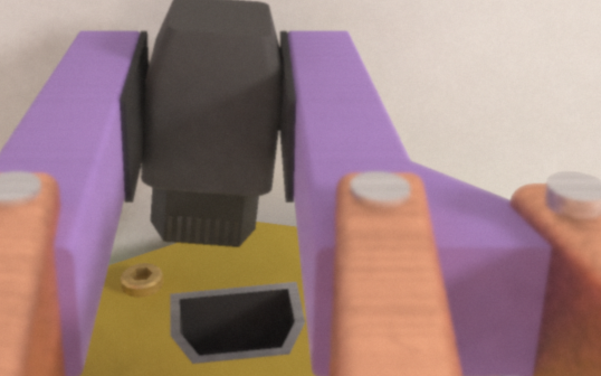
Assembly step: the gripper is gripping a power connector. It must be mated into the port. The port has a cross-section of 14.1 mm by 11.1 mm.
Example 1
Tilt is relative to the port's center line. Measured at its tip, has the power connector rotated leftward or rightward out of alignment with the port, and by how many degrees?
Leftward, 8.4°

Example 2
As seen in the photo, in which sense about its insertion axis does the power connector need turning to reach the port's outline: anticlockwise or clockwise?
anticlockwise

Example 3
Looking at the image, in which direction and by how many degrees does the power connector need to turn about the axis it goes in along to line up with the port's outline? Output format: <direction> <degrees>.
counterclockwise 4.5

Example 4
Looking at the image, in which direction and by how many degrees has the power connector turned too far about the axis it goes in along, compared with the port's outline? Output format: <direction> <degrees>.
clockwise 4.5

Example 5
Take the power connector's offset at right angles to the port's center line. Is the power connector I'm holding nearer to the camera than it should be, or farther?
It's farther than it should be.

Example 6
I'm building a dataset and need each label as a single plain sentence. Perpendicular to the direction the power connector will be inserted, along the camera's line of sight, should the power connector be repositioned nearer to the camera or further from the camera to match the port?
It should be repositioned nearer to the camera.

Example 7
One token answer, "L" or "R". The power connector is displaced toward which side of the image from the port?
L

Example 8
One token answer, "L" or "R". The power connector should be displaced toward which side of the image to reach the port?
R

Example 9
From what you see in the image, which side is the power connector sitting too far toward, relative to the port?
The left
